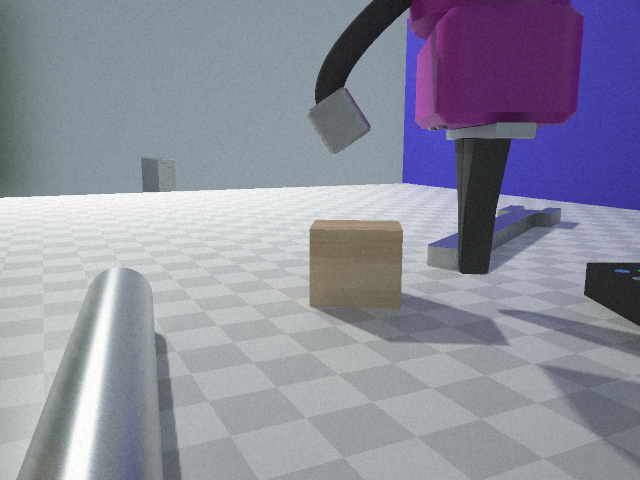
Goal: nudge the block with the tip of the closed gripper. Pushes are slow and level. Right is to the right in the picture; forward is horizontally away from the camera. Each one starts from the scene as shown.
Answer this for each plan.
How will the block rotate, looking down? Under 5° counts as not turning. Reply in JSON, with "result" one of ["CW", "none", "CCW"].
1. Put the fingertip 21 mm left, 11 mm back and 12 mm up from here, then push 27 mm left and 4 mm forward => {"result": "CW"}
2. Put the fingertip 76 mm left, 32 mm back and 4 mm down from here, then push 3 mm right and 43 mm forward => {"result": "CW"}
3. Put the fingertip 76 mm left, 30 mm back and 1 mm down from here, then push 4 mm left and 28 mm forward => {"result": "CW"}
